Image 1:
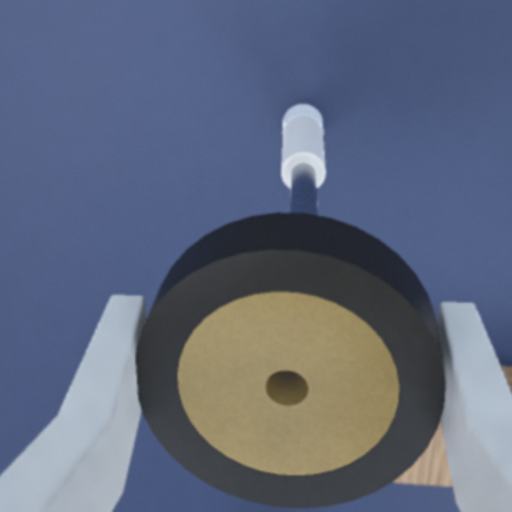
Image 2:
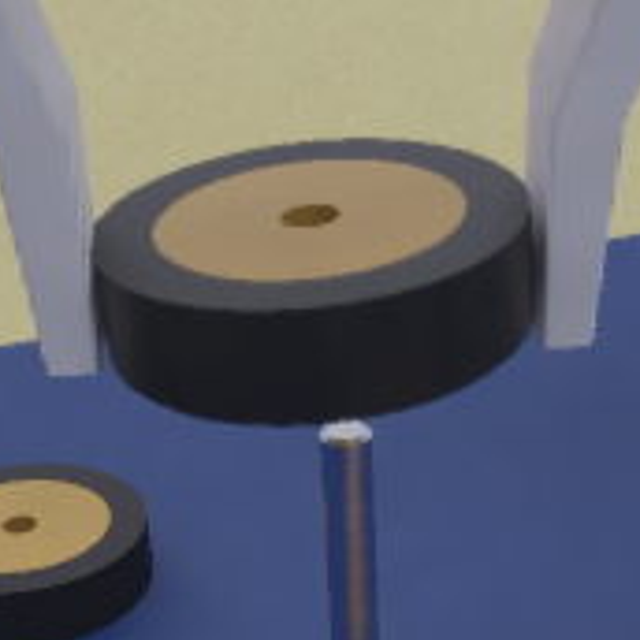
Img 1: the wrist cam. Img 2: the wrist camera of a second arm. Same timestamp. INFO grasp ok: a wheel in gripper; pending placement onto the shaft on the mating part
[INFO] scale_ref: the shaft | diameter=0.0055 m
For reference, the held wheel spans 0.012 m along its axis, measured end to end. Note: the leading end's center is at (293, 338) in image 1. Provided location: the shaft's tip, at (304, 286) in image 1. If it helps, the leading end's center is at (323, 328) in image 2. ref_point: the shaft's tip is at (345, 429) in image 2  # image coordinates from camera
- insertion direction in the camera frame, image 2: [0.01, 0.84, 0.54]
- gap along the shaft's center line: 13 mm
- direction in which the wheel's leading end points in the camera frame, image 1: [0.11, -0.38, 0.92]
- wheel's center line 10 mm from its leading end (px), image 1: (288, 378)

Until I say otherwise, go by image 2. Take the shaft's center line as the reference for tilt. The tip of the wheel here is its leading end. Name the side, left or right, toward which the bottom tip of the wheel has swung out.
right

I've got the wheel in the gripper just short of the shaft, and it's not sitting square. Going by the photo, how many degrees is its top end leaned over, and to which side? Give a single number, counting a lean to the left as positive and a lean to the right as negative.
4°
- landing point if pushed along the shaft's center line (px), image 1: (293, 295)
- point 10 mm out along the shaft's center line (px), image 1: (305, 319)
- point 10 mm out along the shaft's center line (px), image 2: (341, 344)

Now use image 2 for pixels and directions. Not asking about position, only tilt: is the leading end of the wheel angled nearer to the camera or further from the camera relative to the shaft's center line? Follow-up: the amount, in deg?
0°

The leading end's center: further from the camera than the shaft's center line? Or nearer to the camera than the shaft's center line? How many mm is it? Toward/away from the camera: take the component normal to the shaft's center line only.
2 mm nearer

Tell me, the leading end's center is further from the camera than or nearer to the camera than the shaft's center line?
nearer
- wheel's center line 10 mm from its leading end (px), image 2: (312, 236)
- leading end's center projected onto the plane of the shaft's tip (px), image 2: (329, 438)
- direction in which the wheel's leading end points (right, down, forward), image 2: [0.07, 0.83, 0.55]

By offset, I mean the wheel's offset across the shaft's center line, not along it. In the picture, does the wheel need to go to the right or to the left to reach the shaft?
It needs to go to the right.

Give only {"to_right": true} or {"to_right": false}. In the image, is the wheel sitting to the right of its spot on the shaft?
{"to_right": false}

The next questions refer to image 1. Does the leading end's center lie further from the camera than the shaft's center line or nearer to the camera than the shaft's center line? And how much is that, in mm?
2 mm further

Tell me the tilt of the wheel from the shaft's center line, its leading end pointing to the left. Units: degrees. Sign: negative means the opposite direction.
-4

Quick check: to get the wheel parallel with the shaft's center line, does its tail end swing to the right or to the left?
right
